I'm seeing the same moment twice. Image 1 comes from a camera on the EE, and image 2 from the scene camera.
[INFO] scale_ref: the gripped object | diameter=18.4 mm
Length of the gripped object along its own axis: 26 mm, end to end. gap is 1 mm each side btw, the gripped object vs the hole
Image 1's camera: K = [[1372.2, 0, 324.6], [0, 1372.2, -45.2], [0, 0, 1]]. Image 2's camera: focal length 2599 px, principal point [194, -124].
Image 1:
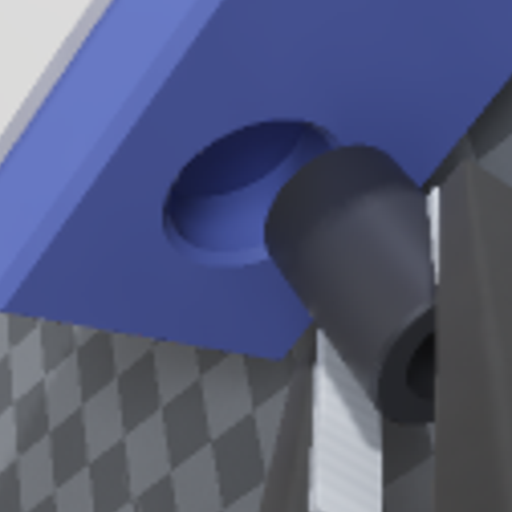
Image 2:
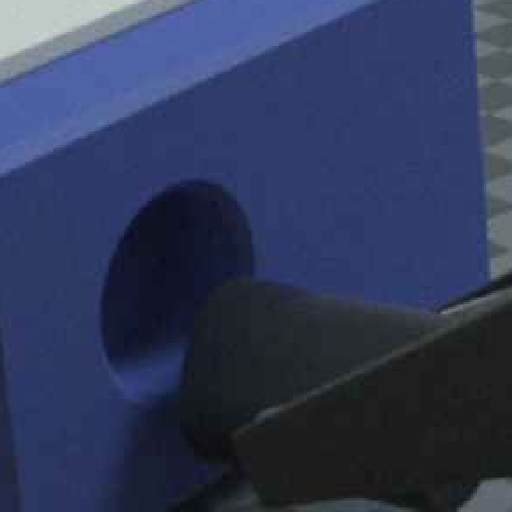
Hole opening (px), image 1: [257, 195]
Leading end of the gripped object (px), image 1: [335, 211]
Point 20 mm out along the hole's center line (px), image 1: [320, 326]
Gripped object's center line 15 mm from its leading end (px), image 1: [399, 292]
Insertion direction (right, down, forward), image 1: [-0.37, -0.56, 0.74]
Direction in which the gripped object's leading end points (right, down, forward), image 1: [-0.46, -0.44, 0.78]
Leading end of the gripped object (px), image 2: [230, 369]
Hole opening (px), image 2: [180, 294]
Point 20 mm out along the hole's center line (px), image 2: [339, 340]
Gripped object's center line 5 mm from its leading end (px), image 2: [273, 378]
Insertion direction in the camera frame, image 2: [-0.75, -0.11, 0.66]
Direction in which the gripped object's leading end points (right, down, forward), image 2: [-0.84, -0.08, 0.54]
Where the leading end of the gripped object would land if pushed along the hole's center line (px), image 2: [206, 362]
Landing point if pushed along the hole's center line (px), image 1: [325, 193]
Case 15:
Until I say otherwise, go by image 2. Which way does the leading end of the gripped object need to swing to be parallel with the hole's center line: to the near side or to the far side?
Far side
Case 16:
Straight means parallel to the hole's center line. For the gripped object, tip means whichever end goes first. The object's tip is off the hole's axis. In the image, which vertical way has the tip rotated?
Down
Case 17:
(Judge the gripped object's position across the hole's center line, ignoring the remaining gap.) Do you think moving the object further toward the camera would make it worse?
No
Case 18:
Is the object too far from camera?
Yes
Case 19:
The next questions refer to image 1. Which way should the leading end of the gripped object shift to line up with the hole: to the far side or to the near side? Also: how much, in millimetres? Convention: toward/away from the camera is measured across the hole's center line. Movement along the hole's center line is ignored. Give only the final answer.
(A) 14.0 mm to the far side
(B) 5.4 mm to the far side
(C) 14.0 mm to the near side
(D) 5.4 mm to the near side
D
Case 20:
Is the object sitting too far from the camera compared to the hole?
Yes
